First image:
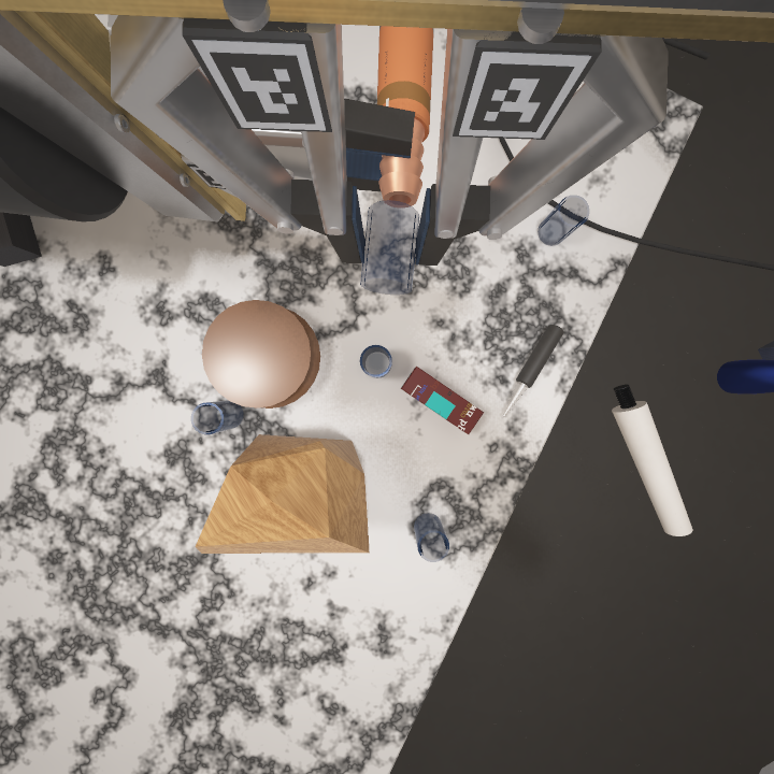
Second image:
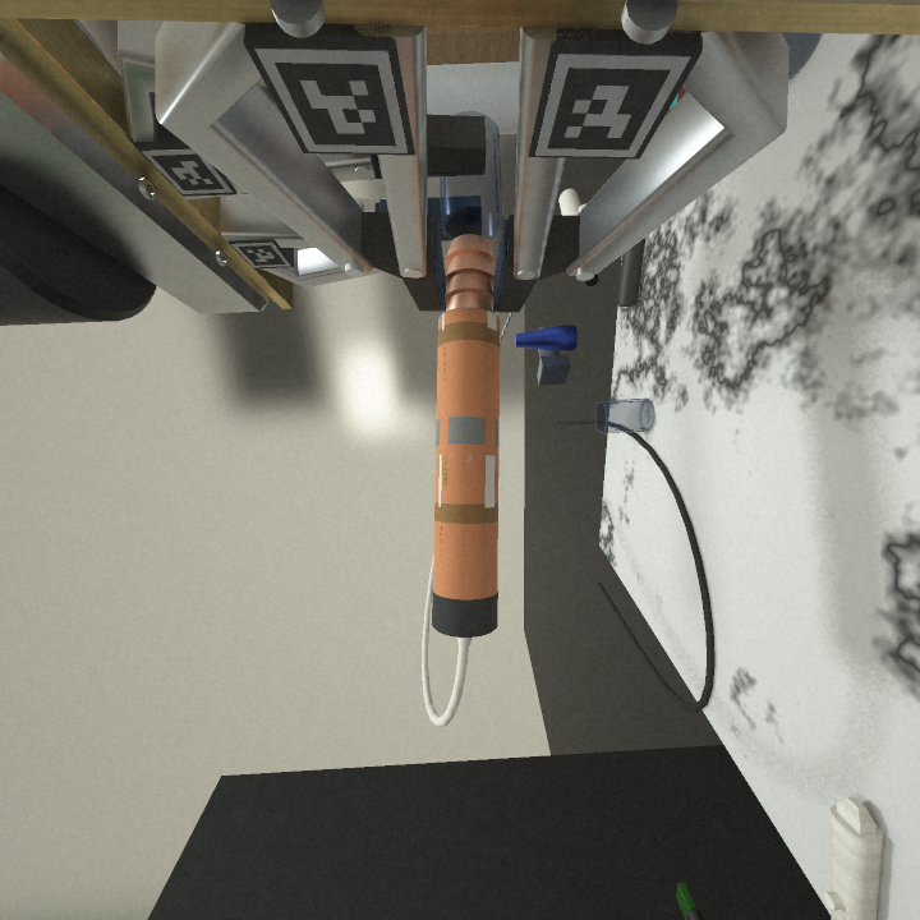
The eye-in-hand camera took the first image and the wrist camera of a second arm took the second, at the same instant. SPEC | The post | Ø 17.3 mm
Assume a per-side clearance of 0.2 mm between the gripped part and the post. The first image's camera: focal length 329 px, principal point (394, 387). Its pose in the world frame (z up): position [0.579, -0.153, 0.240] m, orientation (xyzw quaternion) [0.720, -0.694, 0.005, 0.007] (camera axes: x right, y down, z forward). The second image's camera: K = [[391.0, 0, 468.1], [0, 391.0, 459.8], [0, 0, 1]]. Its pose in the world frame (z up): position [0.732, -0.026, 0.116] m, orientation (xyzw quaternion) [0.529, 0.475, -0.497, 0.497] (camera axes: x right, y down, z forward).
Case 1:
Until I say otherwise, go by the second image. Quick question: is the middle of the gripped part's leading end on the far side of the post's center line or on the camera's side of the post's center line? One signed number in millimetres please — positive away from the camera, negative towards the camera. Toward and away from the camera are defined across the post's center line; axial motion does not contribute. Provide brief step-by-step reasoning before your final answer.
The second image: leading end at (472, 226), post at (470, 246)
The first image: leading end at (393, 214), post at (400, 200)
Let g be the gap along the axis, d the offset away from the second image's camera, and s the offset to the right in the second image
s ≈ 0.6 mm
In the second image it looks 5.8 mm out along the axis: 0.85 g - 0.53 d = 5.8
In the first image it looks -2.3 mm across the axis (right is positive): 1.0 d - 0.02 s = -2.3
Solving: g = 5.4 mm, d = -2.3 mm
=> -2.3
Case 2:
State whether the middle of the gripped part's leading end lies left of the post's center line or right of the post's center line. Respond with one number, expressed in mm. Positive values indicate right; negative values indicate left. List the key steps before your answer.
Leading end at (472, 226), post at (470, 246)
Gap along the axis ≈ 5.4 mm
Pushed straight on, it lands at (472, 242)
Its miss has a component of 1.7 px right
Scale that way ≈ 2.98 px/mm
Offset = 1.7 / 2.98 = 0.6 mm
=> 0.6
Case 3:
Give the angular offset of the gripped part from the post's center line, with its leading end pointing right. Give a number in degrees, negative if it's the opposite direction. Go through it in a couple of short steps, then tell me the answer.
Leading end at (472, 226)
10 mm back along its center line: (470, 196)
If it were straight, that would be at (472, 197)
The difference has a component of 1.9 px left
At about 2.99 px/mm, that's 1.9 / 2.99 = 0.6 mm
Its rear end leans asin(0.6 / 10) = 3° that way, so its leading end points right
=> 3
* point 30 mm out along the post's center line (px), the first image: (397, 277)
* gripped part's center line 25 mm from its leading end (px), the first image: (387, 277)
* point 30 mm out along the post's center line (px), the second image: (471, 161)
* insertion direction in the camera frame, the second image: [-0.01, 1.00, -0.05]
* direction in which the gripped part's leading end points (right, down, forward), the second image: [0.05, 1.00, 0.02]
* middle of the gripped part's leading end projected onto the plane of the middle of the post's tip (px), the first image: (394, 200)
